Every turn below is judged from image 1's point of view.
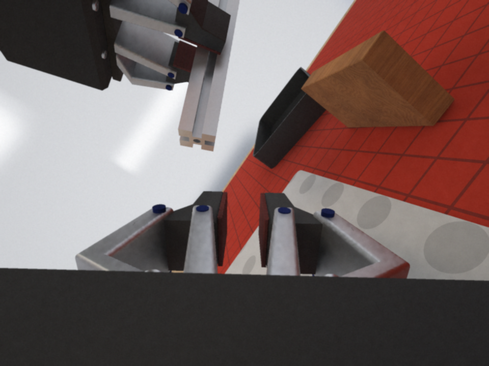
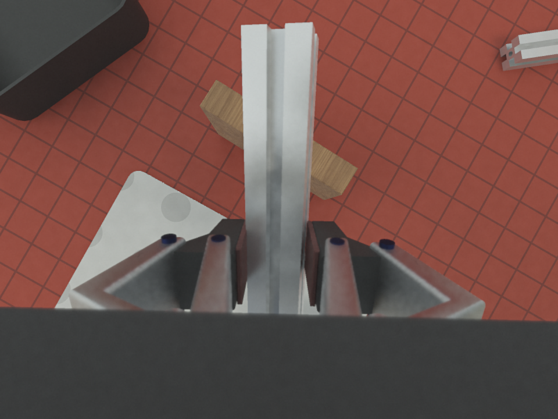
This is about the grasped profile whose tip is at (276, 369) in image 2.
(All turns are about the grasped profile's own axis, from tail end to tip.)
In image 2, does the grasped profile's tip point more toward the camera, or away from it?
Away
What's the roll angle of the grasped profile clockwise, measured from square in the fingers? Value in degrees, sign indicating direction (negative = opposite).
-12
